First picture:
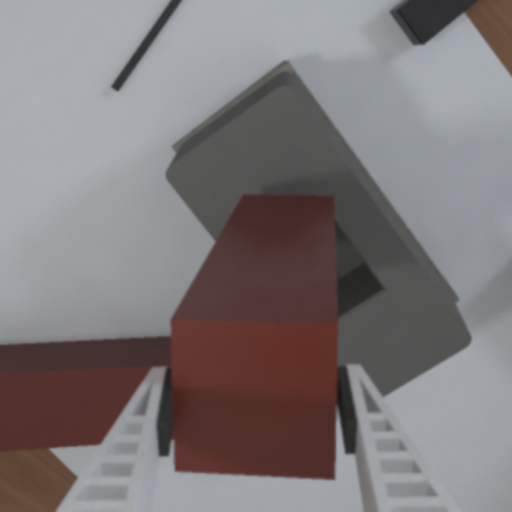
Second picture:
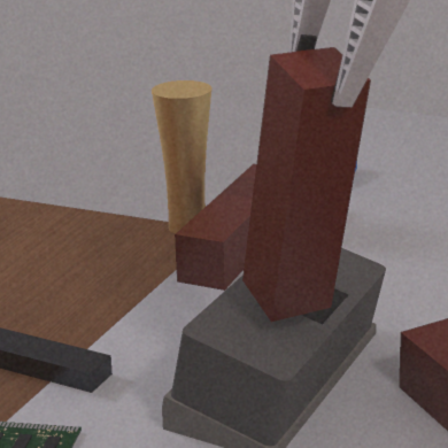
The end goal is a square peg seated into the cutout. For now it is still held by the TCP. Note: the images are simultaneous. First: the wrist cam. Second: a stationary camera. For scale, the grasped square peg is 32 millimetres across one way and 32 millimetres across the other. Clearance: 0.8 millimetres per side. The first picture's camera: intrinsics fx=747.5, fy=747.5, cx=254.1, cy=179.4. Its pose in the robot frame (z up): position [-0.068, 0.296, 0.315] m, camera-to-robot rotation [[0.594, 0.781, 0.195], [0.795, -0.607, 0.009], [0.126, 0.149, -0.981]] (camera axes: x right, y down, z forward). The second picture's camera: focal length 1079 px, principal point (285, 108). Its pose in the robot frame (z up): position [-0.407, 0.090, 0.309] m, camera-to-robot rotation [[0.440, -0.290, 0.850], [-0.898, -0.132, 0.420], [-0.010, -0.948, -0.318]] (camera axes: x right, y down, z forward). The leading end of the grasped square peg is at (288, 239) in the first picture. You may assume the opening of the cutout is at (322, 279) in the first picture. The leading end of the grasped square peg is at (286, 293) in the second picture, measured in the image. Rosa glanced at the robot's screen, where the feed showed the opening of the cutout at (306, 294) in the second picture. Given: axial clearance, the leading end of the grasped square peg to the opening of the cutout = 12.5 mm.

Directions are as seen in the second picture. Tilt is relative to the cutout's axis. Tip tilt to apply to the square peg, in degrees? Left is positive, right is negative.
+3°
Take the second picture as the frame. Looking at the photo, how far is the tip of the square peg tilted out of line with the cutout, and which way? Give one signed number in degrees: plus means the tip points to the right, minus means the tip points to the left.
3°
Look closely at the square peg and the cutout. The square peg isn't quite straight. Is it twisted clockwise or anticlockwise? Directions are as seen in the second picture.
clockwise
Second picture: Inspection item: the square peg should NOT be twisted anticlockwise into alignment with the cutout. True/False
False
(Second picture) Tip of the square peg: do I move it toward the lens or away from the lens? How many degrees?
Toward the lens, 6°
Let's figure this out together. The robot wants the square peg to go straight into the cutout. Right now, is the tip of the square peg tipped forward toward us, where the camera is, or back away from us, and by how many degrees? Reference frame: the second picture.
Back away from us, 6 degrees.
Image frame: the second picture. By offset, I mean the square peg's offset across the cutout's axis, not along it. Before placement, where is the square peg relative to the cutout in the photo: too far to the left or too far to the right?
It's too far to the left.
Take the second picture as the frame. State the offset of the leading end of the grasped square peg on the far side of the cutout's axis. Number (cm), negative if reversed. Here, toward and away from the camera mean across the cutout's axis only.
-2.25
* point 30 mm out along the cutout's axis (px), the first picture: (325, 315)
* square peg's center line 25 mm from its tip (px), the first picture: (283, 259)
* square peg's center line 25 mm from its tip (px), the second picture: (292, 252)
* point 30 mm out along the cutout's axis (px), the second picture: (318, 244)
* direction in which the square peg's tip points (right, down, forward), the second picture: [-0.12, 0.87, 0.49]
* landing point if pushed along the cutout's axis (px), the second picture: (281, 315)
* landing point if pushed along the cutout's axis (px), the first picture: (288, 227)
